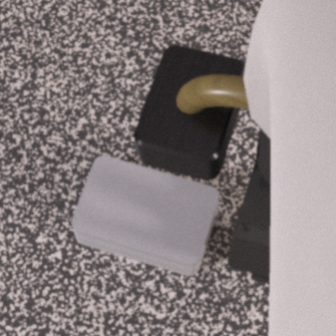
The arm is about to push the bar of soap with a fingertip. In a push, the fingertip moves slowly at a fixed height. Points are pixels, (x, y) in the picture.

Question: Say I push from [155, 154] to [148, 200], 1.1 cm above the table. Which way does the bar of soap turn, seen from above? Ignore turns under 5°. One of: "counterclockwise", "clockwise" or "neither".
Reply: neither

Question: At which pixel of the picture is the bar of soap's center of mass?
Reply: [146, 215]

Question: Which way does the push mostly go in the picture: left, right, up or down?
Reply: down
